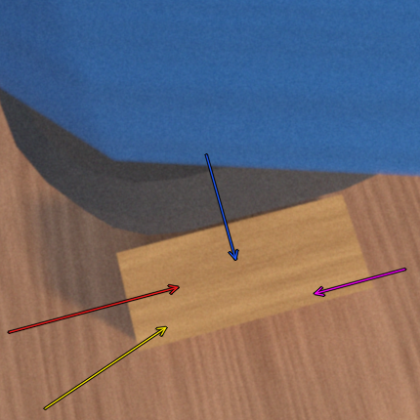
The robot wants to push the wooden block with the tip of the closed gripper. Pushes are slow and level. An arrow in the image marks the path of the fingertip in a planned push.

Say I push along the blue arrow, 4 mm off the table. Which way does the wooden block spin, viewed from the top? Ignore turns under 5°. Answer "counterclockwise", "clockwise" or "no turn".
no turn
